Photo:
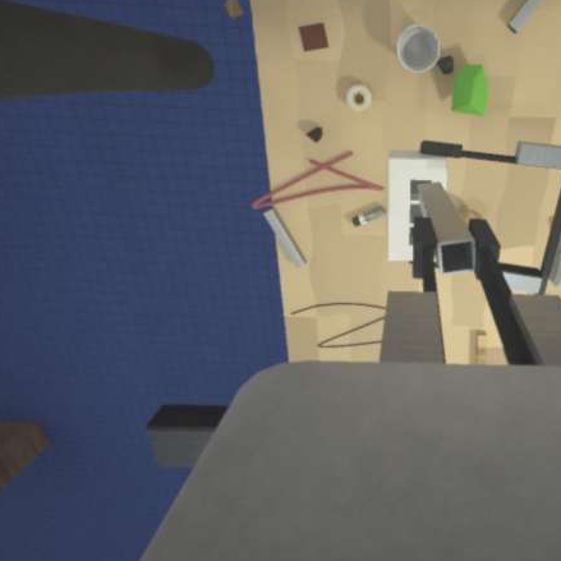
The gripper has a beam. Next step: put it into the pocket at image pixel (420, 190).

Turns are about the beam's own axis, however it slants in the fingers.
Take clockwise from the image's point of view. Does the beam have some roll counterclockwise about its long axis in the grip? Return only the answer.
Yes
